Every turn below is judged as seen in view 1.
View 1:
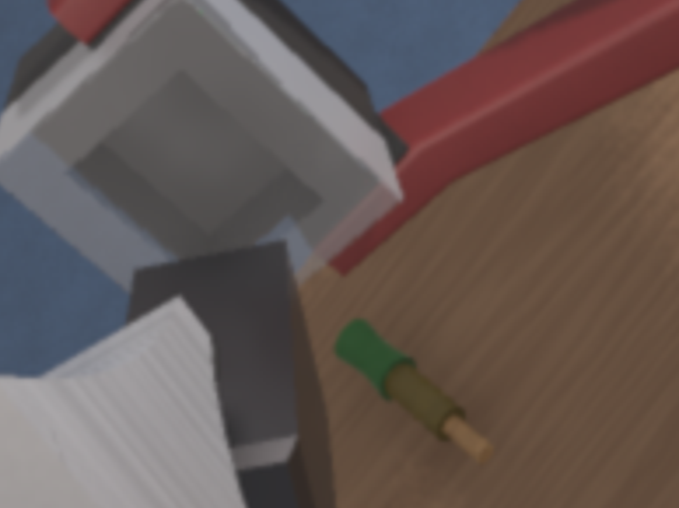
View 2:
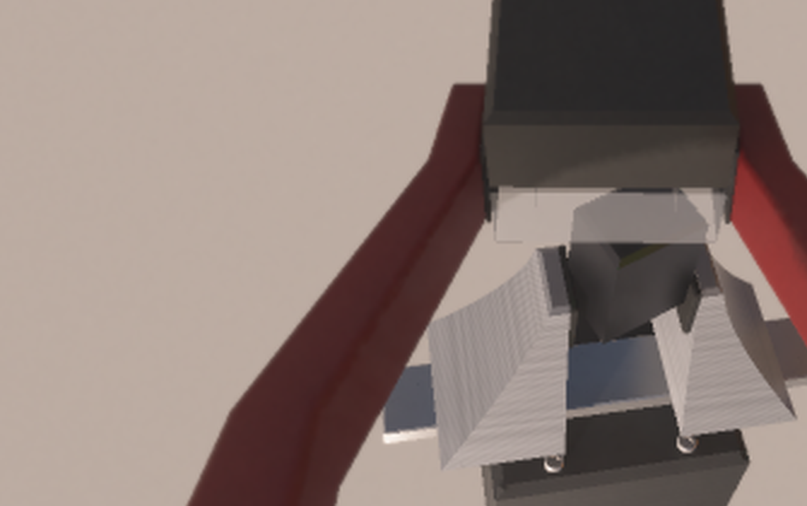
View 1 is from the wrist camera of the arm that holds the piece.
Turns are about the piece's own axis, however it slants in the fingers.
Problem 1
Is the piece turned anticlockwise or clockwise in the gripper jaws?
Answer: Clockwise

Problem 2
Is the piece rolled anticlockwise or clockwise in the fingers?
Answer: Clockwise
